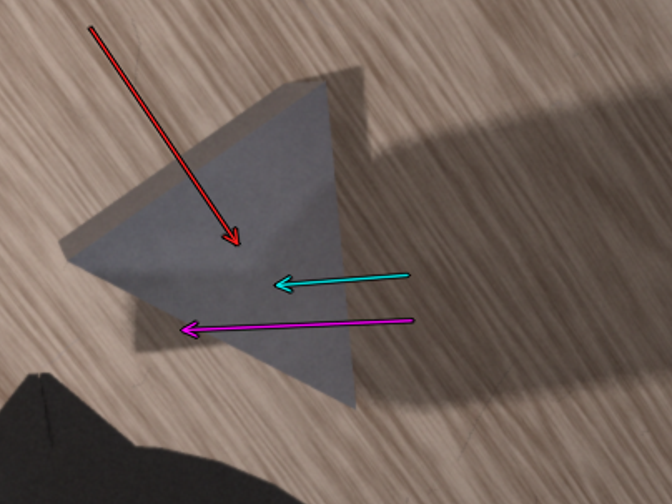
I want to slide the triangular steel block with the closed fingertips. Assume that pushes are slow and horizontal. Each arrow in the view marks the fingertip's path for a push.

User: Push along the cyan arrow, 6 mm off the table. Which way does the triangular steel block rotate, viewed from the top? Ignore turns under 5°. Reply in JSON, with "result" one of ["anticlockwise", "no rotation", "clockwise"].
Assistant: {"result": "clockwise"}
